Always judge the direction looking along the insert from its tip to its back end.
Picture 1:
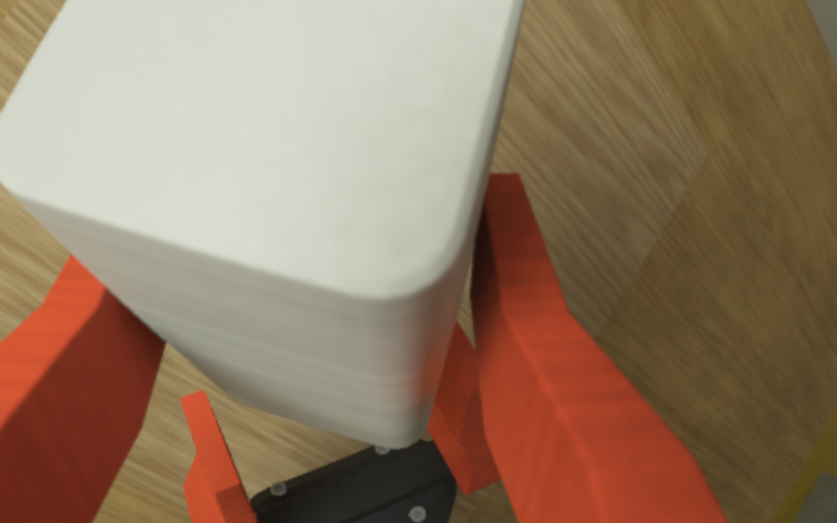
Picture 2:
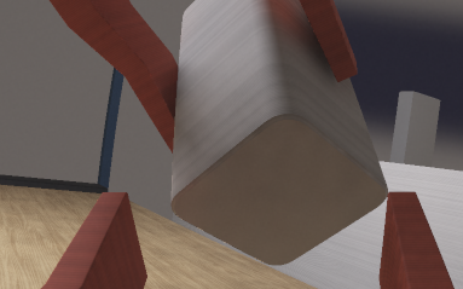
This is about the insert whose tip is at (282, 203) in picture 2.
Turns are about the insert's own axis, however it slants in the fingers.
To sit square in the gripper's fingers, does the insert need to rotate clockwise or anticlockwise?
Clockwise

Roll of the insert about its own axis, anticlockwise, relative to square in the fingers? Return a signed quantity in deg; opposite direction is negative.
+16
